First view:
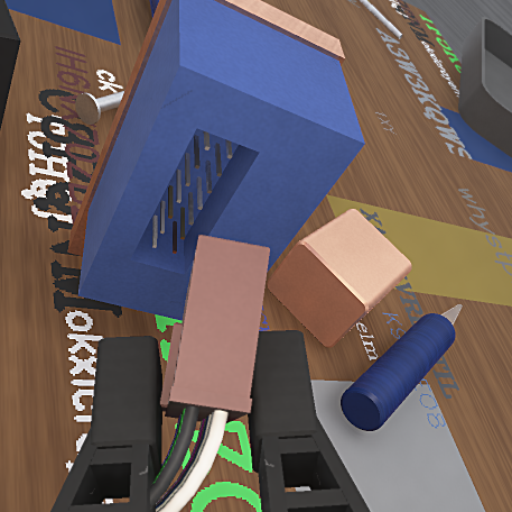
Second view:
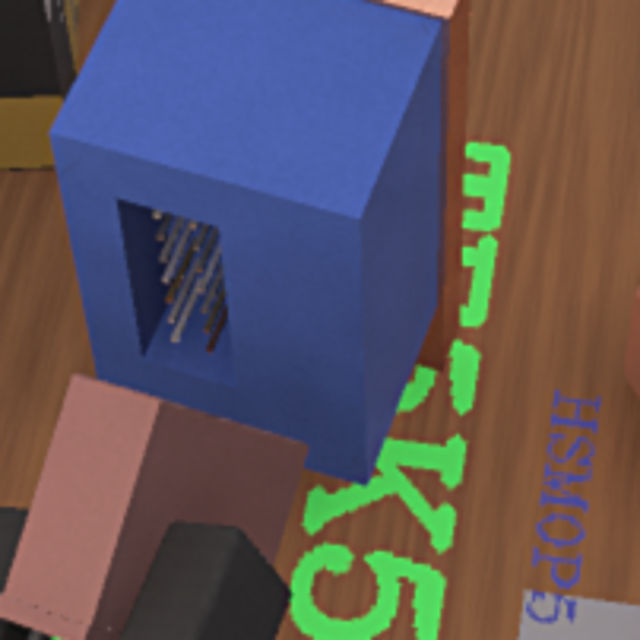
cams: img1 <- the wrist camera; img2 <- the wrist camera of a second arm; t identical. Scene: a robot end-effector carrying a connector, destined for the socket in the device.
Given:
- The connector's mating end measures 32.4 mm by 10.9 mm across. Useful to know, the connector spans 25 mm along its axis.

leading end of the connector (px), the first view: (223, 271)
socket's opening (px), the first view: (189, 210)
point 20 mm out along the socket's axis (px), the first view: (191, 294)
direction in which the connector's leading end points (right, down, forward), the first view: [0.13, -0.96, 0.24]
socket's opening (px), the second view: (178, 297)
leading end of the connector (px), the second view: (196, 410)
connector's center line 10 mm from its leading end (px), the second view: (168, 501)
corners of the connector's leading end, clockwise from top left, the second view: (73, 372), (161, 398), (310, 444), (228, 420)
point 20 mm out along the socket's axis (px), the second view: (107, 452)
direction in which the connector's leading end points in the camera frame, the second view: [0.29, -0.95, 0.14]
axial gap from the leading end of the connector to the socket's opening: 0.0117 m
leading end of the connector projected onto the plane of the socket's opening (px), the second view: (236, 319)
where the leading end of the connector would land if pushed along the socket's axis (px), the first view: (219, 225)

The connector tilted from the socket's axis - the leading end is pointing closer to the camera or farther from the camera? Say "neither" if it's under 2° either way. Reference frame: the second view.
closer

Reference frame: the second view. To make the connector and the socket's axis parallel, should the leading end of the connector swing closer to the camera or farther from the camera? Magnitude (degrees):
26° farther

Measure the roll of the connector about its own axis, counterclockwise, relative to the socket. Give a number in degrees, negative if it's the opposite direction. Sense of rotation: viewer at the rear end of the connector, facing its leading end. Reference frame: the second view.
18

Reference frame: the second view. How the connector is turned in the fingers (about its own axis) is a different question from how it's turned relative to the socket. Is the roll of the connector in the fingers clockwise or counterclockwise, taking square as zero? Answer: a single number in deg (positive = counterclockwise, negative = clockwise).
-5

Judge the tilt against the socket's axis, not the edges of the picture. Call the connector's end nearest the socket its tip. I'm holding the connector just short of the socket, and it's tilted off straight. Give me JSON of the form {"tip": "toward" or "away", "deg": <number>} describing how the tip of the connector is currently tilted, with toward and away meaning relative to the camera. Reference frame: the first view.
{"tip": "toward", "deg": 24}

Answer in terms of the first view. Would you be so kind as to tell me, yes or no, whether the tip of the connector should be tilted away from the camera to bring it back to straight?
Yes
